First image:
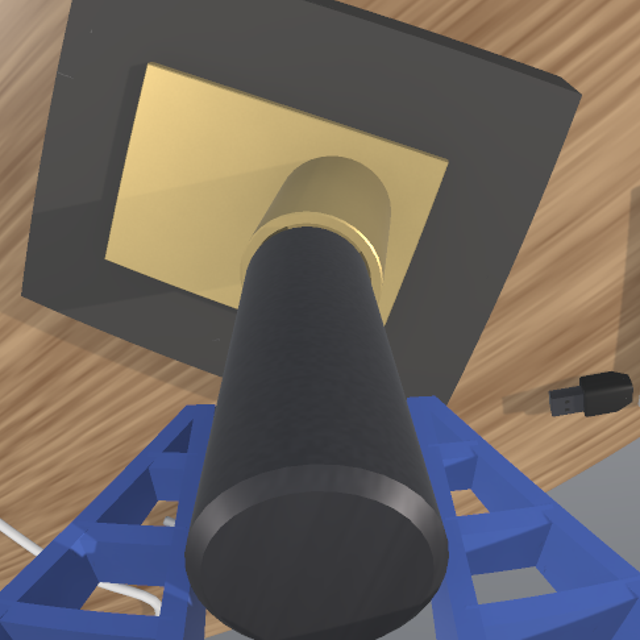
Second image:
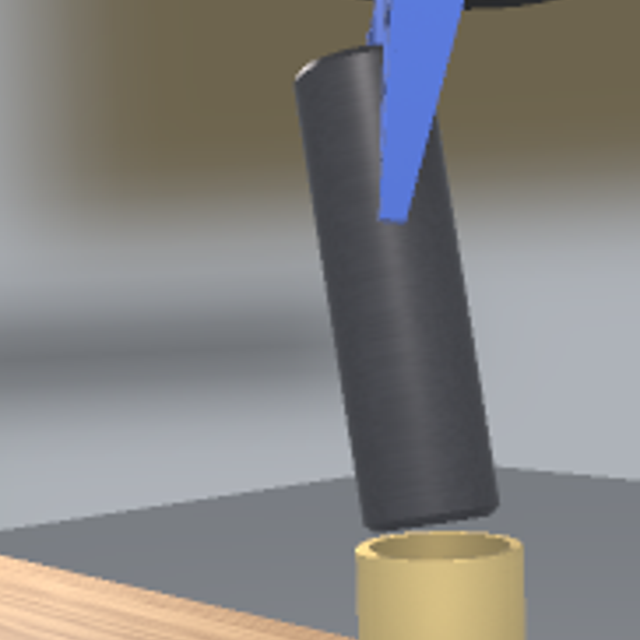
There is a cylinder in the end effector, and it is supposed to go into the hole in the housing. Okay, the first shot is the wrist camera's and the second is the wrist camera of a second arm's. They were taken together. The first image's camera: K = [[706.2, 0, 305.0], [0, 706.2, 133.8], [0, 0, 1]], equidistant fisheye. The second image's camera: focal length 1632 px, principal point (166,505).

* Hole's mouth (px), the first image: (310,280)
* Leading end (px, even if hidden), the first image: (306,283)
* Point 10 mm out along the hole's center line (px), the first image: (303,300)
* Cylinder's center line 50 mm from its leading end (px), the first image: (310,393)
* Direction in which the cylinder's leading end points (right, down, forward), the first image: [-0.01, -0.12, 0.99]
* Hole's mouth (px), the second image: (438,545)
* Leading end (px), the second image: (432,524)
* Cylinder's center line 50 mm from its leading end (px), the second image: (392,269)
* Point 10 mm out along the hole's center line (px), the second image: (437,494)
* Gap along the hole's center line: 4.2 mm
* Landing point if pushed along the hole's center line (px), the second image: (433,545)
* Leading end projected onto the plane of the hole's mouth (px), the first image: (309,275)
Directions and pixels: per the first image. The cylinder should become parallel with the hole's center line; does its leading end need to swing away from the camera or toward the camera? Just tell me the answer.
Toward
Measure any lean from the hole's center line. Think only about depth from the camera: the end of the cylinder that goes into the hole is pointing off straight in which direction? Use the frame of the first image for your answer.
Away from the camera
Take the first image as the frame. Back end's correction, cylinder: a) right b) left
b
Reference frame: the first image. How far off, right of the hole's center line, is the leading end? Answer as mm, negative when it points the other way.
-0.4
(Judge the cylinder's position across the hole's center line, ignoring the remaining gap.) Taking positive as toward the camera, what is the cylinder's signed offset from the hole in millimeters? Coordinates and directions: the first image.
+1.0 mm
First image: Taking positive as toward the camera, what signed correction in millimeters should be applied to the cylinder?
-1.0 mm
